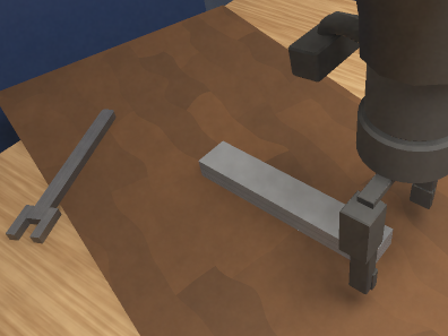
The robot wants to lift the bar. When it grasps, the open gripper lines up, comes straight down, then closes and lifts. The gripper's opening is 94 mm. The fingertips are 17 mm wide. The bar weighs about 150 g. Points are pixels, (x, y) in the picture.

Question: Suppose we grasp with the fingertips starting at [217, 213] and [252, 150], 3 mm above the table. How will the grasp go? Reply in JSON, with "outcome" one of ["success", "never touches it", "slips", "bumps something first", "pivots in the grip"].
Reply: {"outcome": "pivots in the grip"}
